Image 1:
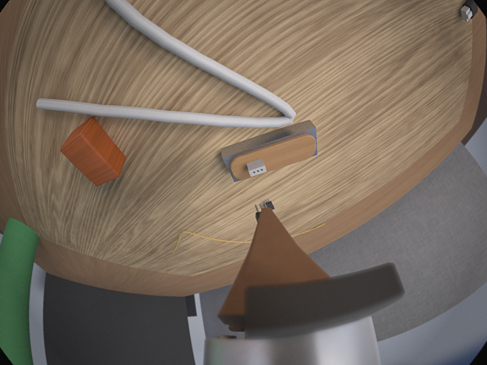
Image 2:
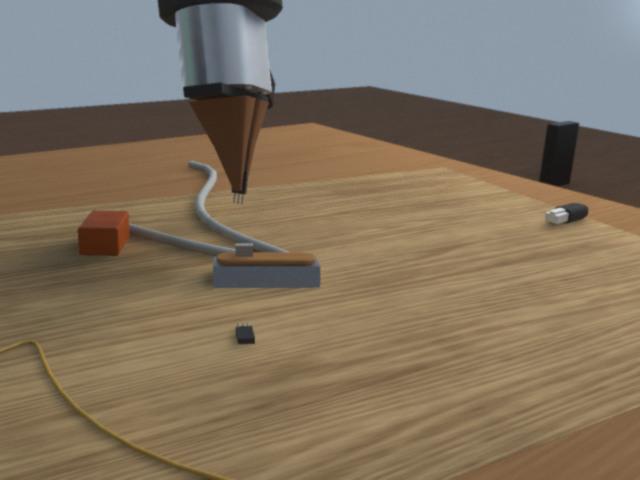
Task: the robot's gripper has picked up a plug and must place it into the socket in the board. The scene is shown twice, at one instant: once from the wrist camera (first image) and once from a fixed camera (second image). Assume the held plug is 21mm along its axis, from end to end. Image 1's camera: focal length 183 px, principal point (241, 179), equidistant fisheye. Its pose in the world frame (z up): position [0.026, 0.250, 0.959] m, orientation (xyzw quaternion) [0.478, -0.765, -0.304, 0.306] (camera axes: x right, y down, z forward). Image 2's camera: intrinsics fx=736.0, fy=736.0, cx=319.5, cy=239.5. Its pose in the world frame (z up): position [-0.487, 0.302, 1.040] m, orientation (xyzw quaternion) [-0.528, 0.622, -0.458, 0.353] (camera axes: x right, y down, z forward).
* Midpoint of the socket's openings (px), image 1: (257, 171)
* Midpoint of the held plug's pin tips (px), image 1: (260, 204)
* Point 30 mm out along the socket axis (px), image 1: (269, 209)
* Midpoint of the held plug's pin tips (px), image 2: (237, 203)
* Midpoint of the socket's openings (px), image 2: (244, 244)
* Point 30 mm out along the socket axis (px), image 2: (244, 196)
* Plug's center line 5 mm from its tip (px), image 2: (238, 195)
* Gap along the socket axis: 25.2 mm
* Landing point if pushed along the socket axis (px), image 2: (237, 244)
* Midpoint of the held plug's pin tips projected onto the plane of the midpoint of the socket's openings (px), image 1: (251, 173)
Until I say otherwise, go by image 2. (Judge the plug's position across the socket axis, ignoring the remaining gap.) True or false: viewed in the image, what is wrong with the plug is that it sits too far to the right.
False
